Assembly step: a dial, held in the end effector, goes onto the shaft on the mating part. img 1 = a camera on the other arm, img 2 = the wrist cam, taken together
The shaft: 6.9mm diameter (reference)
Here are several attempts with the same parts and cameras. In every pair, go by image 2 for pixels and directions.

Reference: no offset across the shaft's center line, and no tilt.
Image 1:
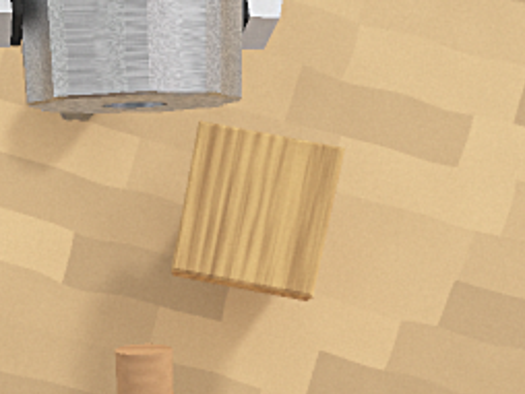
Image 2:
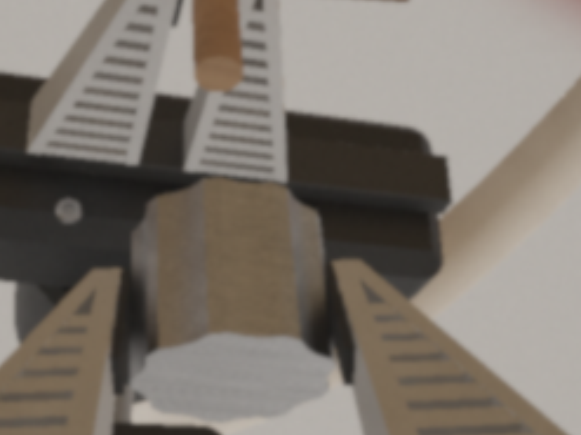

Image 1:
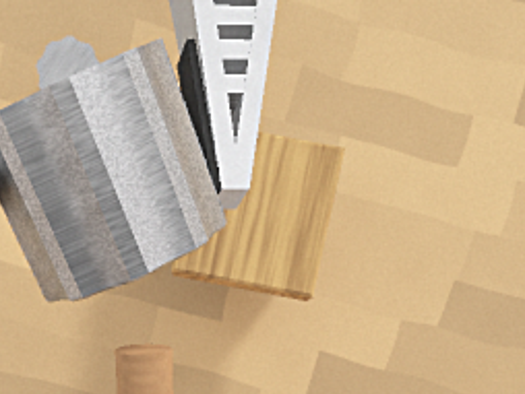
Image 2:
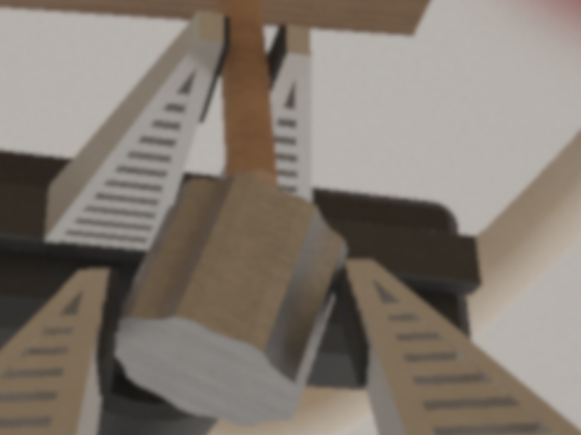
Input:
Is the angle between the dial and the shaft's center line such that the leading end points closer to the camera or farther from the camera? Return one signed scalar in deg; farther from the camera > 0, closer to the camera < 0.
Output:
1
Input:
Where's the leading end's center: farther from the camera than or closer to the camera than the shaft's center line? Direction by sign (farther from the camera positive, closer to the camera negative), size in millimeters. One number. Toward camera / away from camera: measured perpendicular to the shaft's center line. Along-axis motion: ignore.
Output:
-2.6
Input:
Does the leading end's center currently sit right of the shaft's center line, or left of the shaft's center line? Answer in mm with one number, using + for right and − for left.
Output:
0.2
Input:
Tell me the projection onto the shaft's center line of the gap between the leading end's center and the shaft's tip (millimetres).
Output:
10.2 mm

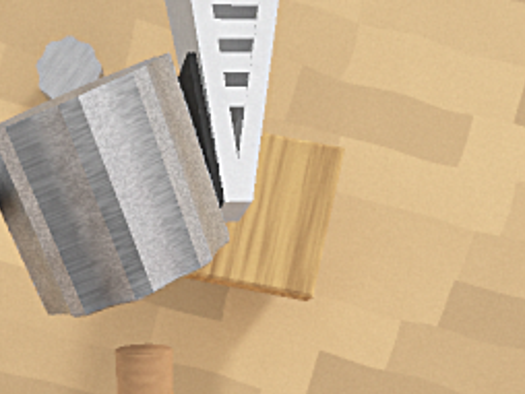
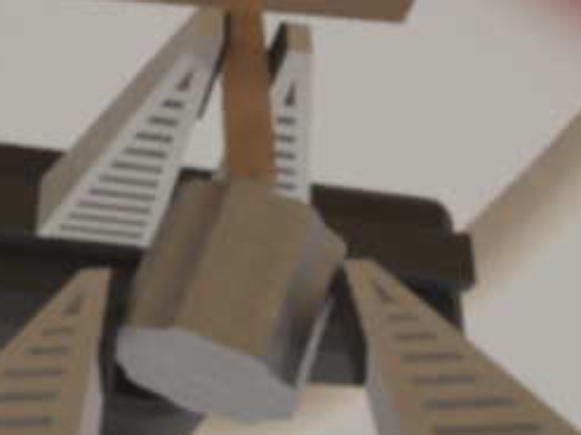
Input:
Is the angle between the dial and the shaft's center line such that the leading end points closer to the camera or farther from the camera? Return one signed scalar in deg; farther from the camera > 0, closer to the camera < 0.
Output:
-2
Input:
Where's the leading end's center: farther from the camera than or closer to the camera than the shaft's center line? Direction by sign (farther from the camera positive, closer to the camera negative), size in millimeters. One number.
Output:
-1.6
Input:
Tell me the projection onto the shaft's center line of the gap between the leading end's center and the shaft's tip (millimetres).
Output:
8.8 mm

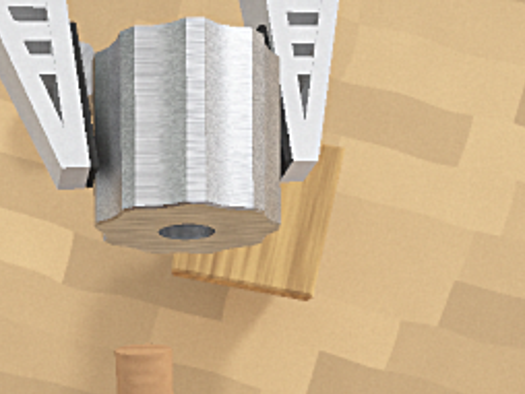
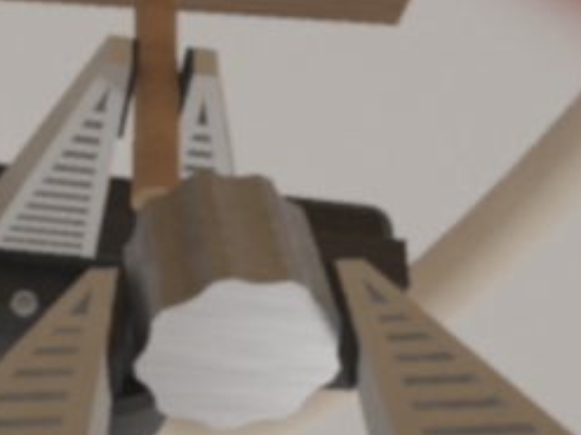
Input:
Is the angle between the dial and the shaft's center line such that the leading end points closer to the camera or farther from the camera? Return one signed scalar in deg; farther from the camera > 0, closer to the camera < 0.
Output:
18
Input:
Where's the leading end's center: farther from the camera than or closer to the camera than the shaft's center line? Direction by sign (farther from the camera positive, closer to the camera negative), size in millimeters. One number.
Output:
-7.9
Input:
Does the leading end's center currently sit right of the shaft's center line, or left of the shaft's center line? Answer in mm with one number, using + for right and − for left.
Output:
7.9
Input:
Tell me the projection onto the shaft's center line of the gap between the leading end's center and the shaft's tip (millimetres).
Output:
12.9 mm

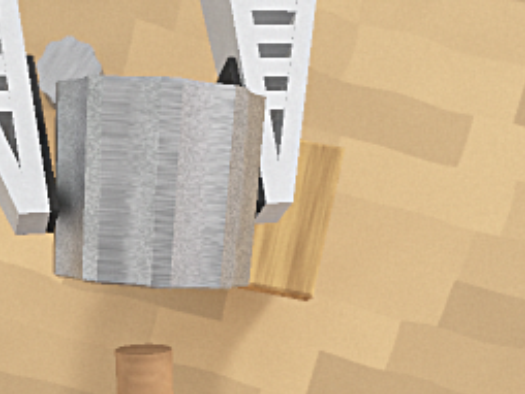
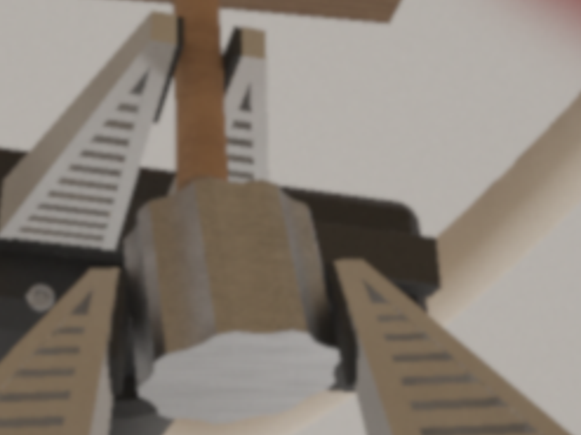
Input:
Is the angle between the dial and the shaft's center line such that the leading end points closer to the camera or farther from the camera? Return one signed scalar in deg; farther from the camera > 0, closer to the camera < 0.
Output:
0
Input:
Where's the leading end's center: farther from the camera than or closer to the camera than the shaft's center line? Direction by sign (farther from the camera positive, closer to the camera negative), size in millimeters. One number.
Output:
-1.6
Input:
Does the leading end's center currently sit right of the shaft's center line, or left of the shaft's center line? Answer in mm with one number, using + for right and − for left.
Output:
1.7
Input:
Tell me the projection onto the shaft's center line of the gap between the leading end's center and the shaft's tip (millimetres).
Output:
8.0 mm

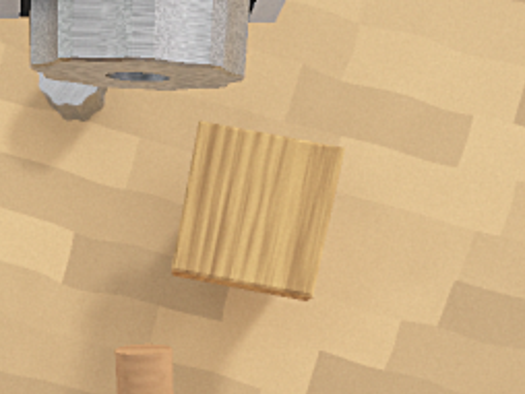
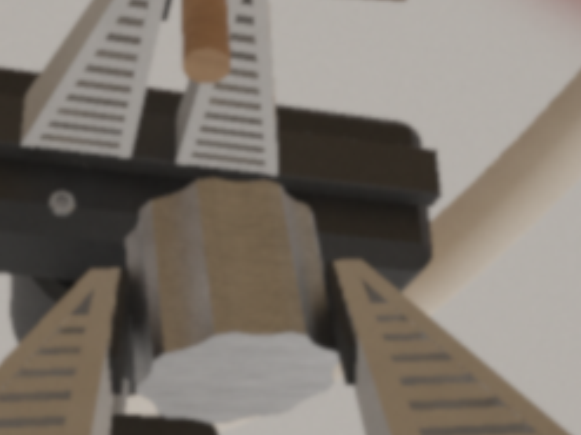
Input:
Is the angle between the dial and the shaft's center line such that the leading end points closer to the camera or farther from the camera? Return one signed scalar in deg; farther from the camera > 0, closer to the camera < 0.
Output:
0
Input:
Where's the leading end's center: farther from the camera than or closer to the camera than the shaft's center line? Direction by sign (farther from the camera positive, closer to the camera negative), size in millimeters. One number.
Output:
-1.3
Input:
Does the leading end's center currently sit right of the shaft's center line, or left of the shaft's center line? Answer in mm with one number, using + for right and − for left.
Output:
0.8
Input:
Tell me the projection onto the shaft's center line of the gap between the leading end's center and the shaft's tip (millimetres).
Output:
29.8 mm
